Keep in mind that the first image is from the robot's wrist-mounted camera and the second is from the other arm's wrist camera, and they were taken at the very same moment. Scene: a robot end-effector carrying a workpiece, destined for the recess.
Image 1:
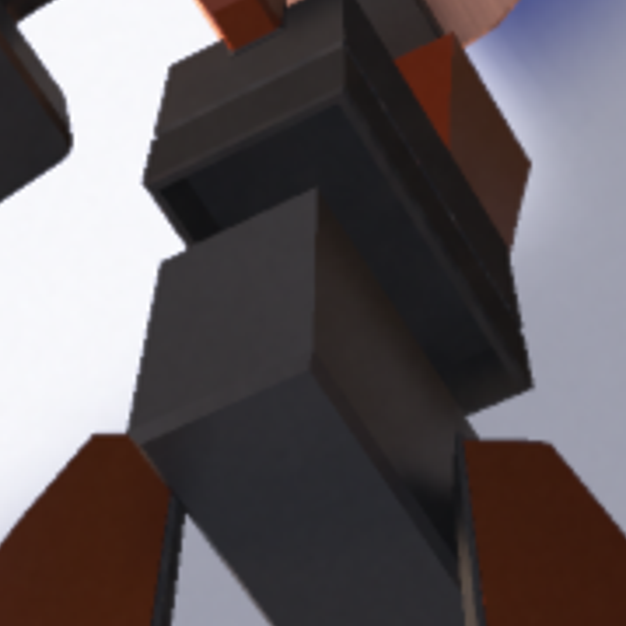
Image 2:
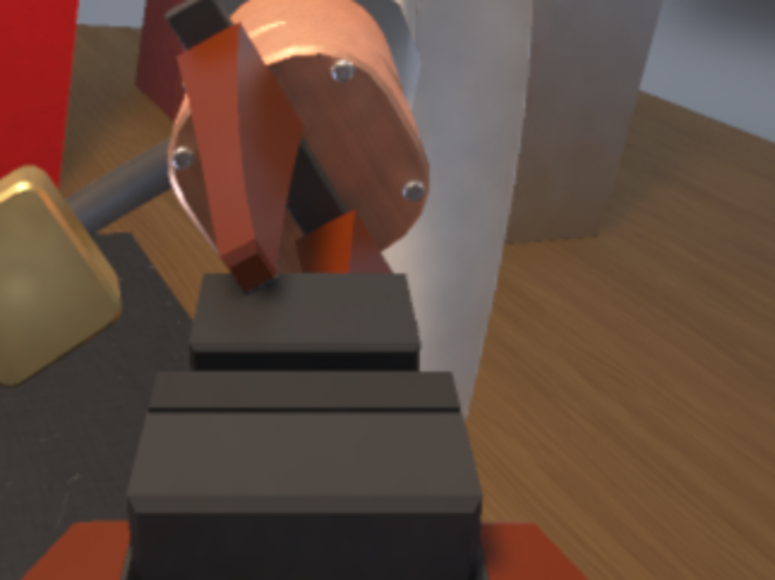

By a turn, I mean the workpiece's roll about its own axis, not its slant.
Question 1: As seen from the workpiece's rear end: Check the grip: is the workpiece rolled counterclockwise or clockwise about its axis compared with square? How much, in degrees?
counterclockwise, 30 deg
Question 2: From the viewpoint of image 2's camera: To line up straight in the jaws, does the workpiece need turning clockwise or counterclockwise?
counterclockwise
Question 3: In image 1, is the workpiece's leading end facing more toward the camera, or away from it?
away
